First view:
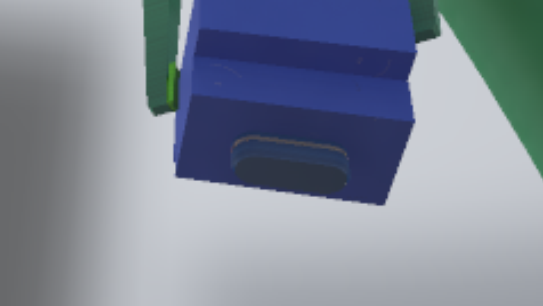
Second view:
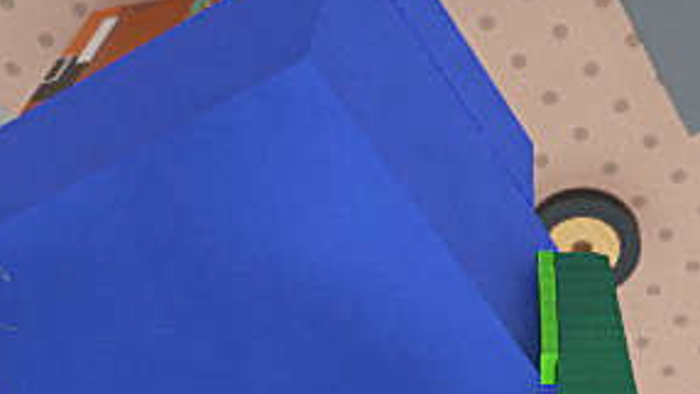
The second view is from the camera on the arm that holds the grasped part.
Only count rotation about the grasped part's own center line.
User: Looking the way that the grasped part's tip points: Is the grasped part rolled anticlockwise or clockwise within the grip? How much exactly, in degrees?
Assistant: 31° anticlockwise
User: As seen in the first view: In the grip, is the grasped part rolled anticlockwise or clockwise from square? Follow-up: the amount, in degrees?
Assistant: 31° clockwise
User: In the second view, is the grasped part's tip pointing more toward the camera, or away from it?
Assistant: Away
